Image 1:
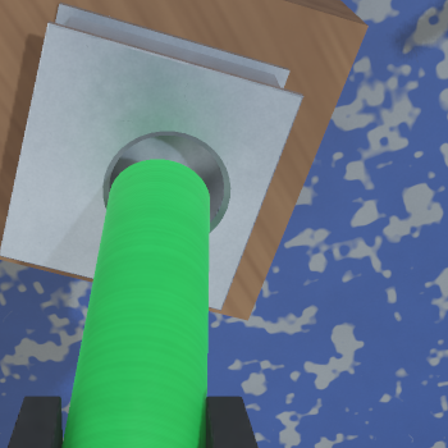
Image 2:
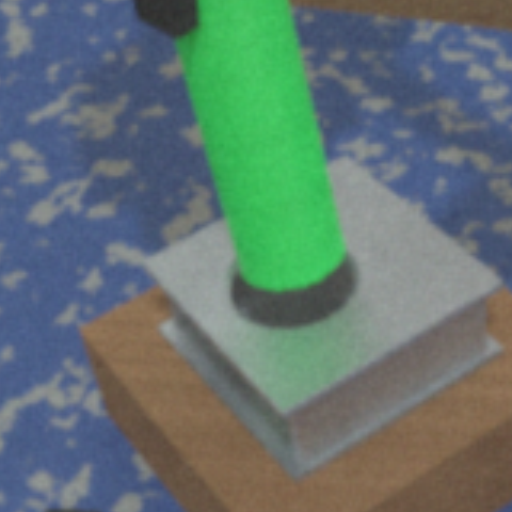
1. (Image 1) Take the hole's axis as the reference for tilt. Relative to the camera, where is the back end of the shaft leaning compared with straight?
Away from the camera
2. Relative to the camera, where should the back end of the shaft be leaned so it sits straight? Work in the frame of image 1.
Toward the camera
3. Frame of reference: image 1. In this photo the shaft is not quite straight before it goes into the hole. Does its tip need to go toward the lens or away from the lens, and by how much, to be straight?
Away from the lens, 11°
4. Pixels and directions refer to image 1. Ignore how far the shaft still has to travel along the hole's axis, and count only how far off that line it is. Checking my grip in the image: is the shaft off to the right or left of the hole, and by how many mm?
Left, 1.7 mm
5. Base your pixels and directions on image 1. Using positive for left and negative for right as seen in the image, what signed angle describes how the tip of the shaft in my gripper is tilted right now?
-3°
